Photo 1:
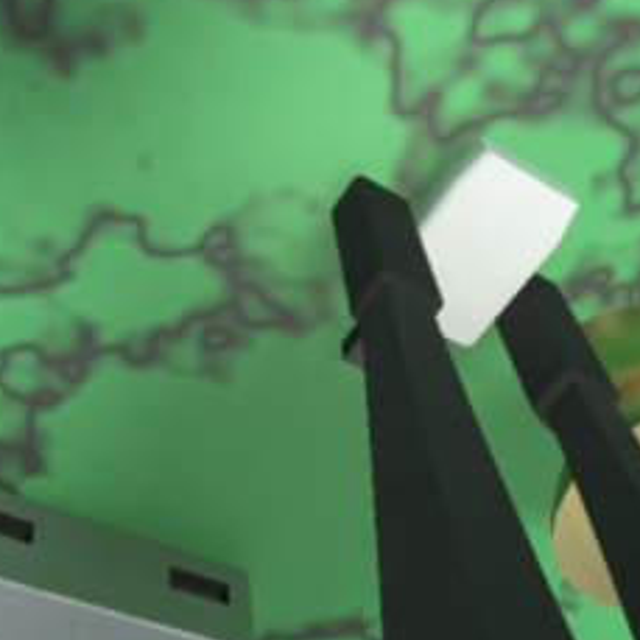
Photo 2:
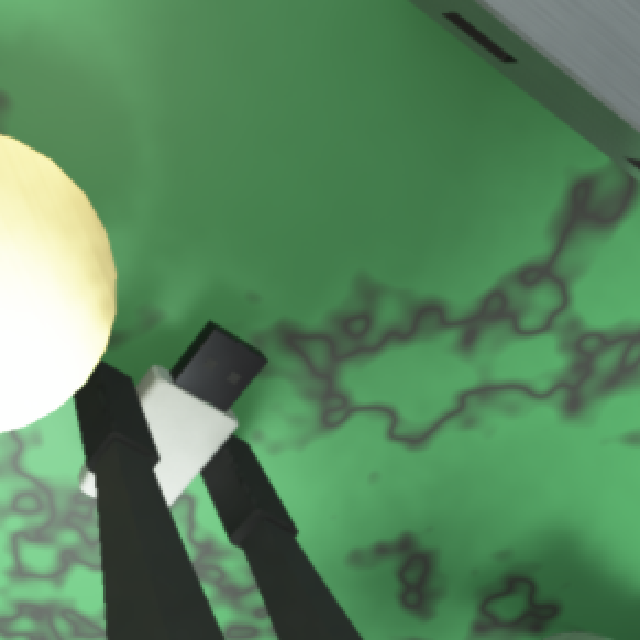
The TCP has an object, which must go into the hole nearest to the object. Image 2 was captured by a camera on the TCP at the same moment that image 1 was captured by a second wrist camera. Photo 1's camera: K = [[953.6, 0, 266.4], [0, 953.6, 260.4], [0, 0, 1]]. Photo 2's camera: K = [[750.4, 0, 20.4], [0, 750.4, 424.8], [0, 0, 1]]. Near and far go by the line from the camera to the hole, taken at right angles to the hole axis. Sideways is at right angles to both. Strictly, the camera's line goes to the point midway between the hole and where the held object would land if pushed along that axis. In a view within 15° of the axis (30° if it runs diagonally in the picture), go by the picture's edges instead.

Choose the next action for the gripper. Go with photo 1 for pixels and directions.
Twist the object 5° counterclockwise, as seen from its tail end. Then guide it straight in.

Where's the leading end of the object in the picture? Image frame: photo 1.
[372, 368]

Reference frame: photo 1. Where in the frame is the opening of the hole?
[199, 585]

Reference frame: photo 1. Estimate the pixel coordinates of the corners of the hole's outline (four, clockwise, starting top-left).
[168, 565], [228, 584], [230, 606], [169, 587]

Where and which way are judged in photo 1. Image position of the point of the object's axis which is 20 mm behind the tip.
[449, 271]

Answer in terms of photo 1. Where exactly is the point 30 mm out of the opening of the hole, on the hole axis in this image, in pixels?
[288, 474]

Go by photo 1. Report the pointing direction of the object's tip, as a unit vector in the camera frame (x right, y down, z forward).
[-0.52, 0.75, 0.41]

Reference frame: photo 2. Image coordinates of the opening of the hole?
[479, 37]

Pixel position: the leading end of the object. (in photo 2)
[239, 340]

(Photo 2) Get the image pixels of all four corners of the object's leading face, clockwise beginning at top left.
[208, 318], [261, 351], [269, 361], [215, 328]

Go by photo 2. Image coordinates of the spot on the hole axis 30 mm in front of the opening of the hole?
[336, 217]

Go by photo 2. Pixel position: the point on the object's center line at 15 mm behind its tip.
[186, 405]

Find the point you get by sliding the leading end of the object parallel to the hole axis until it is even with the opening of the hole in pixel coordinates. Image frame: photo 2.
[479, 37]

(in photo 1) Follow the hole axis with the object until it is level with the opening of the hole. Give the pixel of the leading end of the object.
[199, 585]
